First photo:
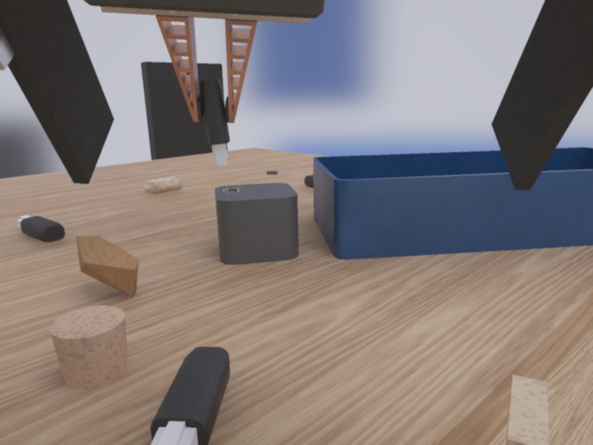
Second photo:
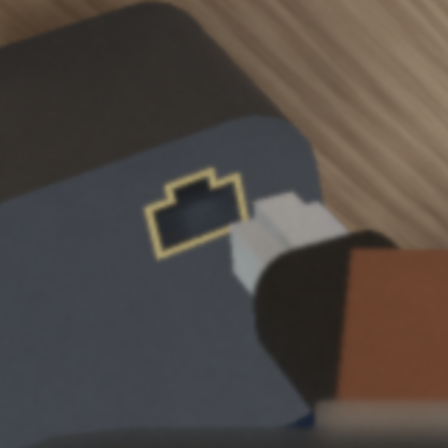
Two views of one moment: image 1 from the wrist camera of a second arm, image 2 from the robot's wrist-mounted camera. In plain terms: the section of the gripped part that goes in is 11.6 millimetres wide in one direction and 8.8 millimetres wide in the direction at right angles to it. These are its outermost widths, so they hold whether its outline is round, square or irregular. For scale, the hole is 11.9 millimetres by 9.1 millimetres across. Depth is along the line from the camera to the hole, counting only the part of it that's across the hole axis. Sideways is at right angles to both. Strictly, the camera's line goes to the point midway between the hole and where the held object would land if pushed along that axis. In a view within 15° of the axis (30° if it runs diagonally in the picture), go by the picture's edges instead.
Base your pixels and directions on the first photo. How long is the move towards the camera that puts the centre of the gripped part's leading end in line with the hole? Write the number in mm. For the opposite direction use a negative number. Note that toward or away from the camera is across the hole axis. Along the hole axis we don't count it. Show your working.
The first photo: tip at (223, 164), hole at (232, 190)
The second photo: tip at (275, 236), hole at (197, 216)
Let g be the gap along the axis, d the offset away from the first photo's camera, and s the offset to the right in the first photo
s ≈ -5.5 mm
In the first photo it looks 18.2 mm out along the axis: 0.98 g + 0.2 d = 18.2
In the second photo it looks 6.3 mm across the axis (right is positive): 0.94 d - 0.35 s = 6.3
Solving: g = 17.6 mm, d = 4.7 mm
=> 4.7

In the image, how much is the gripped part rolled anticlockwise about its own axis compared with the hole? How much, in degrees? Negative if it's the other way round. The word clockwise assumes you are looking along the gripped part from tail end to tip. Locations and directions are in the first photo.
-7

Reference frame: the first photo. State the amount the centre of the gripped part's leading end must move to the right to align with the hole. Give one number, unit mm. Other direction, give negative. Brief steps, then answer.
Tip at (223, 164), hole at (232, 190)
Gap along the axis ≈ 17.6 mm
Pushed straight in, it lands at (224, 189)
Its miss has a component of 7.8 px to the left
Scale that way ≈ 1.43 px/mm
Offset = 7.8 / 1.43 = 5.5 mm
=> 5.5

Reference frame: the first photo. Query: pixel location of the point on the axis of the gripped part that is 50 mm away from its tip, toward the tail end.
(211, 90)

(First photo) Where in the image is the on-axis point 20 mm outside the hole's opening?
(230, 161)

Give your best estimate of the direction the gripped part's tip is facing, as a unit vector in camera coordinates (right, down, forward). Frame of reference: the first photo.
[0.11, 0.95, 0.28]

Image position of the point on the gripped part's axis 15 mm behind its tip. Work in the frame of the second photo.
(326, 292)

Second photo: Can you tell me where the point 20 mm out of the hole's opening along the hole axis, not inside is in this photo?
(254, 294)

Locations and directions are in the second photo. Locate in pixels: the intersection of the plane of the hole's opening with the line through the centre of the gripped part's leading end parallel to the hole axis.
(223, 170)
